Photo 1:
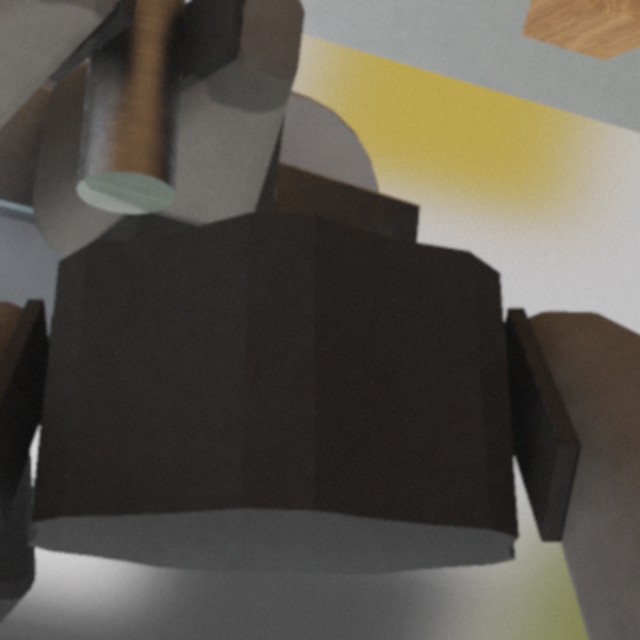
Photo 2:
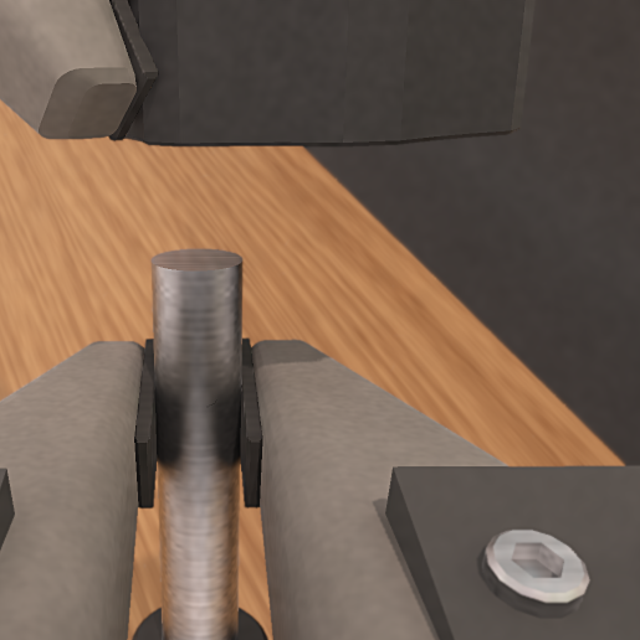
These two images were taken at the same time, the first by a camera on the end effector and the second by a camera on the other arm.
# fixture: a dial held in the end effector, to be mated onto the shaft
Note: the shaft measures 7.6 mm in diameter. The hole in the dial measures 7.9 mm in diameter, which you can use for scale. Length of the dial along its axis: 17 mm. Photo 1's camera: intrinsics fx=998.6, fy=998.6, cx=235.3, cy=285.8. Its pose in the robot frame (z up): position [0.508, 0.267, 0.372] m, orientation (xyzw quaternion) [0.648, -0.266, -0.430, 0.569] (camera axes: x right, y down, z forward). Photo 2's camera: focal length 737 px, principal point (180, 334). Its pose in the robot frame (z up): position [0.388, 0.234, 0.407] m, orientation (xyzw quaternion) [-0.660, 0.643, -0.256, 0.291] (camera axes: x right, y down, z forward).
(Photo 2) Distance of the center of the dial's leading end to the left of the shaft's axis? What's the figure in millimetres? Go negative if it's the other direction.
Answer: -9.0

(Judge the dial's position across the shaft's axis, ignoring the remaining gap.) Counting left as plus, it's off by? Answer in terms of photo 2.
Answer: -9.0 mm

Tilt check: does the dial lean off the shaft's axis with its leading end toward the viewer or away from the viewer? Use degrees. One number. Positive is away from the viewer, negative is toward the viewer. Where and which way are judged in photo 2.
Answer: -1

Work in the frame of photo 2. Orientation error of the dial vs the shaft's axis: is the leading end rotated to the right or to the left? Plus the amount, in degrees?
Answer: Right, 1°

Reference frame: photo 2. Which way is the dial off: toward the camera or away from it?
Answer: Away from the camera, 7.5 mm.

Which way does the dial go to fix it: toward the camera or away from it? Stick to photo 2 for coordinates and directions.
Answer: Toward the camera, 7.5 mm.
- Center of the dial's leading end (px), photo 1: (274, 310)
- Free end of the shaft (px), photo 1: (126, 193)
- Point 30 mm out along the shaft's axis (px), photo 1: (96, 597)
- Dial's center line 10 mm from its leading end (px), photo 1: (272, 445)
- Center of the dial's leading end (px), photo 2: (305, 131)
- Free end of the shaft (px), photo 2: (197, 259)
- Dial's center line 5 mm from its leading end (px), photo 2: (307, 70)
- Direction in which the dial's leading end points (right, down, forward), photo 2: [0.03, 0.95, 0.32]
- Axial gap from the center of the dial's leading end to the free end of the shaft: 9.5 mm
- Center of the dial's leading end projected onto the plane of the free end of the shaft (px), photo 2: (301, 239)
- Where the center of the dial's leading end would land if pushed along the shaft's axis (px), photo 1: (276, 192)

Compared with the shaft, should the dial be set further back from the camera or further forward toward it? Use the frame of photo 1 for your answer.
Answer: Further back

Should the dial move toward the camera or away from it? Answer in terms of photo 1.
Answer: away
